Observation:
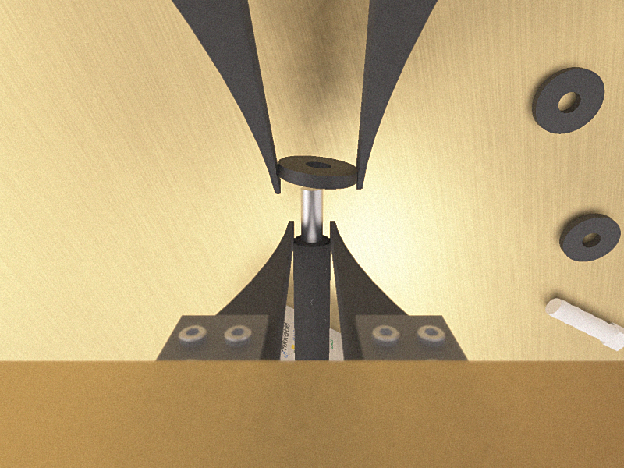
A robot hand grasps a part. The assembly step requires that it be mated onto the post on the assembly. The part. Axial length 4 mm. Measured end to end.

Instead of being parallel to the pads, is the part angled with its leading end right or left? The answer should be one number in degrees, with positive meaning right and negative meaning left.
-9

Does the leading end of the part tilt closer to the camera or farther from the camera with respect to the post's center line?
Farther

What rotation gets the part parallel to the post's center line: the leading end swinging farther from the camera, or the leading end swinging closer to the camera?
Closer

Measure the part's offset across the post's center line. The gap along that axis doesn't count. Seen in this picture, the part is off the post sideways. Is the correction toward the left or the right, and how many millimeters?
Toward the left, 1.8 mm

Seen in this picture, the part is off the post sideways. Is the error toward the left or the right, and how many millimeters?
Toward the right, 1.8 mm

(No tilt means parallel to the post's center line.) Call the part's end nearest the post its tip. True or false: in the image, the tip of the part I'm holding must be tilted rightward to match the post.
True

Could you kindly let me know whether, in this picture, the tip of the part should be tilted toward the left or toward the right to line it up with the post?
The tip should be tilted toward the right.
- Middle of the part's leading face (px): (317, 177)
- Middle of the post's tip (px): (312, 188)
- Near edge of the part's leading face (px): (316, 188)
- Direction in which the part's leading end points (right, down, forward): [-0.10, 0.91, 0.39]
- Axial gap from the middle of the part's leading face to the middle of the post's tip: 3.8 mm
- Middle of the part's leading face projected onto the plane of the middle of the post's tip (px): (317, 188)
